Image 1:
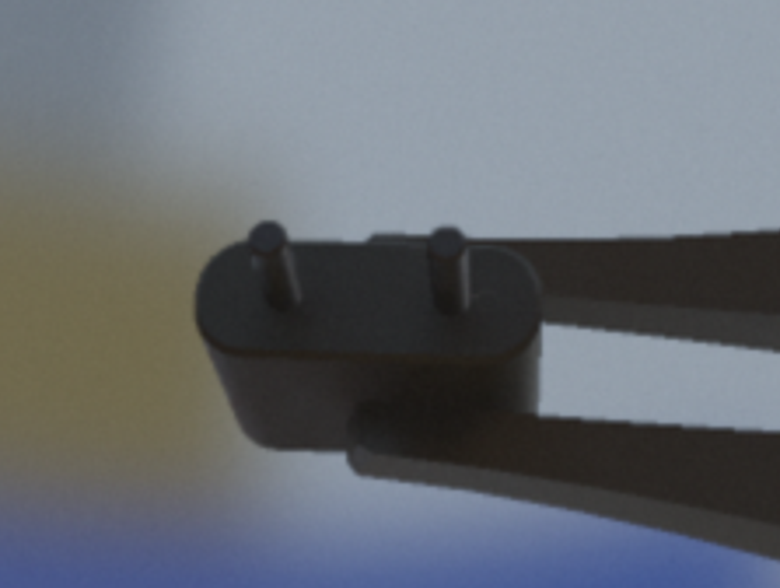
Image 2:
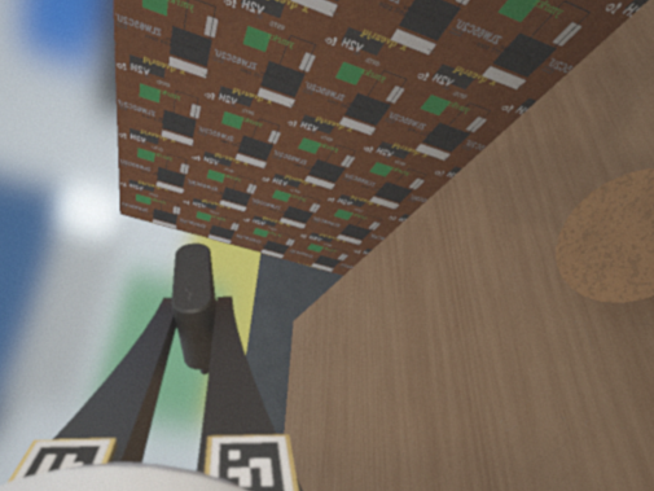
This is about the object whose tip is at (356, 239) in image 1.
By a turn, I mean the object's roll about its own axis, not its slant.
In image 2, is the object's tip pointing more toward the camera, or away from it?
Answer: away

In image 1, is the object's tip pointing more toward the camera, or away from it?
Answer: toward

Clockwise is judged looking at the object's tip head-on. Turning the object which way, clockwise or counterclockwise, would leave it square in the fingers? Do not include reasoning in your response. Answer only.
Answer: counterclockwise
